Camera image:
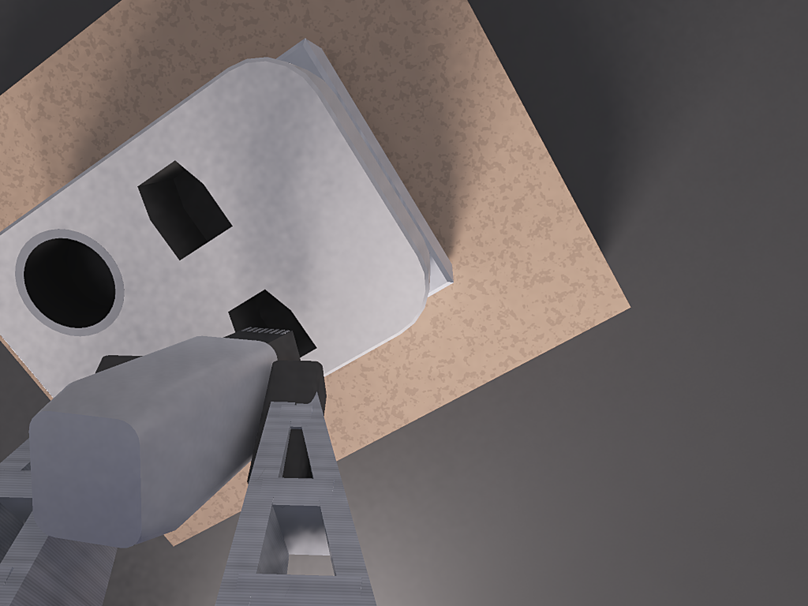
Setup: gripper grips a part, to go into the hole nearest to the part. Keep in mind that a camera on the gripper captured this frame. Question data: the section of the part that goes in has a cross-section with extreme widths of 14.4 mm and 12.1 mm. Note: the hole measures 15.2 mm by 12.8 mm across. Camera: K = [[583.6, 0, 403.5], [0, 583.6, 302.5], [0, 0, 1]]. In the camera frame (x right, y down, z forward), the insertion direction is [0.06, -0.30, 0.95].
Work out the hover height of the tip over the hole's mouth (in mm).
8 mm
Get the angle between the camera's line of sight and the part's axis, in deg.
27 degrees
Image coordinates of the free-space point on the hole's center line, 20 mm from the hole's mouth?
(234, 374)
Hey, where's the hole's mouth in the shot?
(268, 332)
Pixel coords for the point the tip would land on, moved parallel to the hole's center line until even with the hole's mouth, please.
(281, 350)
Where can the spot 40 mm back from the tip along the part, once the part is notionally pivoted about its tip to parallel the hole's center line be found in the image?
(178, 501)
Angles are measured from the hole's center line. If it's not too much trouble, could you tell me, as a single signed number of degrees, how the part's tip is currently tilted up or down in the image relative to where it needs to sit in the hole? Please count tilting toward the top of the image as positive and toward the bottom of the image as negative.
-9°
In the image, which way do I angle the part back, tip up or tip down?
Tip up
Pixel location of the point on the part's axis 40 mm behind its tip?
(134, 449)
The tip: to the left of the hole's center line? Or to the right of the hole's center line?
Right
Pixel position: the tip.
(270, 366)
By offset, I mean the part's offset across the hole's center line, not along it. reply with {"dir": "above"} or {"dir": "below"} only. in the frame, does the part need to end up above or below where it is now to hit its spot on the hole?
{"dir": "above"}
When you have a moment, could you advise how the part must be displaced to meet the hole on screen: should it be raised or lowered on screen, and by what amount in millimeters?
Raised, 4 mm
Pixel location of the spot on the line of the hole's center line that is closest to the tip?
(256, 347)
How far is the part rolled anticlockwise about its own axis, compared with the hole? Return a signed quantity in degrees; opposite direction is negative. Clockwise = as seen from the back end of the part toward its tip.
-33
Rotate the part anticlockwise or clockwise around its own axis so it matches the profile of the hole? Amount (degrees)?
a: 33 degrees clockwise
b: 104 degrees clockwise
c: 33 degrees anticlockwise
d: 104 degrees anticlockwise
c
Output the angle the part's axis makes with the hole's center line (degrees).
12 degrees
